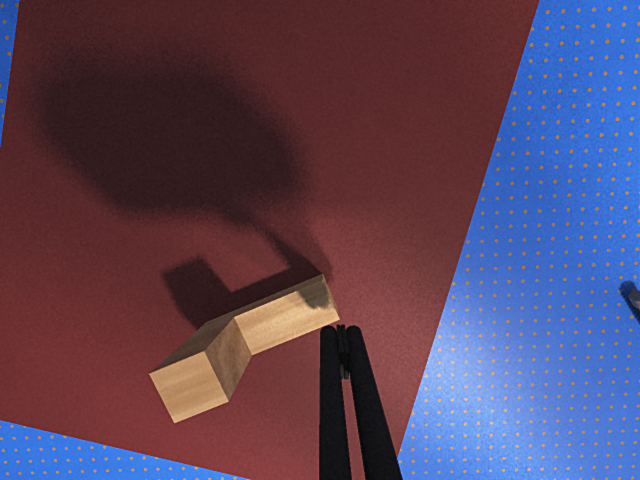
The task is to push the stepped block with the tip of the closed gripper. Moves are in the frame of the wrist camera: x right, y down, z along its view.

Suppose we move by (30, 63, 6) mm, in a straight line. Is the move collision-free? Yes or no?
Yes

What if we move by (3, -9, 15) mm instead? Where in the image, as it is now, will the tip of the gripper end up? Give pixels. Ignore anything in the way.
(342, 310)

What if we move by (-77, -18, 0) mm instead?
(195, 303)

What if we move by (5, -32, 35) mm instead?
(344, 268)

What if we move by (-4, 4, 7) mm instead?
(333, 337)

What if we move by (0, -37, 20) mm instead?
(337, 263)

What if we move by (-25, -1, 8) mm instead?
(295, 328)
